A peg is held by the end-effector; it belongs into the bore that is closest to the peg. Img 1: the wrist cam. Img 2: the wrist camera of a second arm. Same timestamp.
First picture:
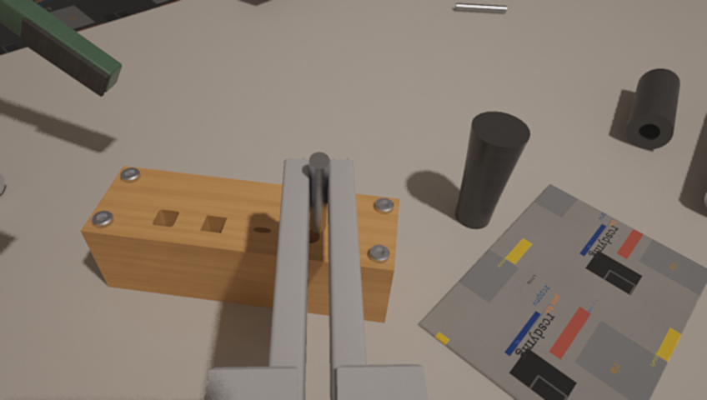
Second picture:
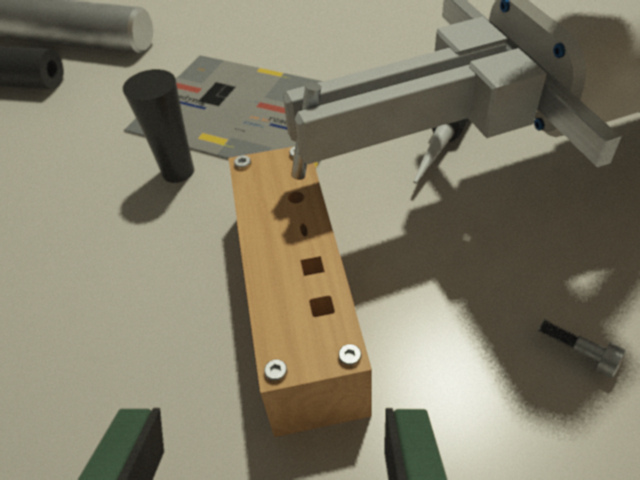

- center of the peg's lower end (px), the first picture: (317, 225)
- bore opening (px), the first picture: (310, 236)
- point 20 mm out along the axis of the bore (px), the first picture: (310, 195)
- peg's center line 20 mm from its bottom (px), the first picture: (318, 193)
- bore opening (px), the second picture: (296, 197)
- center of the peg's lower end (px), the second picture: (298, 175)
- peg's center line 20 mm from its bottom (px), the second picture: (305, 130)
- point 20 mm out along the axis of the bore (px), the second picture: (290, 157)
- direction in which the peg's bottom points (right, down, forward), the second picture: [-0.17, 0.71, 0.68]
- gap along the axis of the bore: 0.8 cm
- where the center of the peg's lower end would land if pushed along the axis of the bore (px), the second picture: (300, 191)
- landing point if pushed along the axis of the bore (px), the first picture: (317, 241)
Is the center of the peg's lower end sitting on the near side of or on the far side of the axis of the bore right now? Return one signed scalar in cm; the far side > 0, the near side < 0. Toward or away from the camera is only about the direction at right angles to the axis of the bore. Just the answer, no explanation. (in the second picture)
+0.3
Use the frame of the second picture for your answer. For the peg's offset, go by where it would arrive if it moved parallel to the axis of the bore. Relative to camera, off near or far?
Far
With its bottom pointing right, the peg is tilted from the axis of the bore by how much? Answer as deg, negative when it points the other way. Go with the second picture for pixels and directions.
-13
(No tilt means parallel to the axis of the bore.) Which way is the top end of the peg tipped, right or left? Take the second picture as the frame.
It's tipped right.
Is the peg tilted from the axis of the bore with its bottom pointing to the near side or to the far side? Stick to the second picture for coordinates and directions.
near side
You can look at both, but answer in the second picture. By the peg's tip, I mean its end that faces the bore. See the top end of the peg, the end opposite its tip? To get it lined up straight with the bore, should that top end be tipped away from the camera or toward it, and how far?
Toward the camera, 4 degrees.
